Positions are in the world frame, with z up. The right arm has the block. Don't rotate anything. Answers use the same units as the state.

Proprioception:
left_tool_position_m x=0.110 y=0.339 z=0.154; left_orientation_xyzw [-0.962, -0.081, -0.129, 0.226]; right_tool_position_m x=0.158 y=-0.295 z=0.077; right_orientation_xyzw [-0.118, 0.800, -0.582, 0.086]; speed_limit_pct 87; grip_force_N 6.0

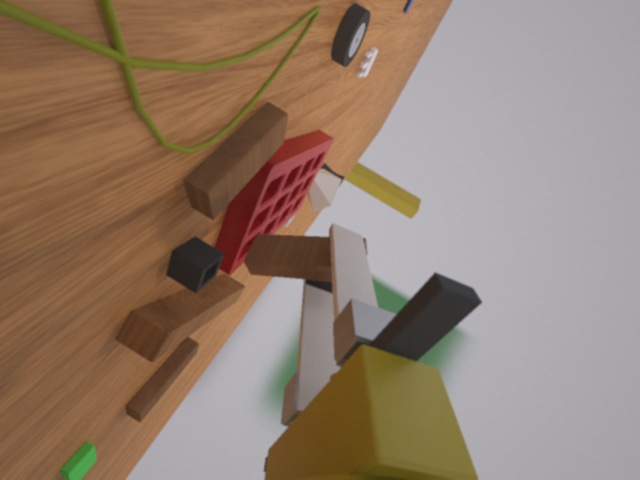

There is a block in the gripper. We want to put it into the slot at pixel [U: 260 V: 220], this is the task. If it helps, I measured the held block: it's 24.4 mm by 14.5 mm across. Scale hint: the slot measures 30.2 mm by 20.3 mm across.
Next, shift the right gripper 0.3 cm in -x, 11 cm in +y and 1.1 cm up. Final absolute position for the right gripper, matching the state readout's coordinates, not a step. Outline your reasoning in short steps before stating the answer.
Now at x=0.158 y=-0.295 z=0.077
Move by x=-0.003 y=0.110 z=0.011
x: 0.158 - 0.003 = 0.155
y: -0.295 + 0.110 = -0.185
z: 0.077 + 0.011 = 0.088
Final answer: x=0.155 y=-0.185 z=0.088

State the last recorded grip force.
6.0 N
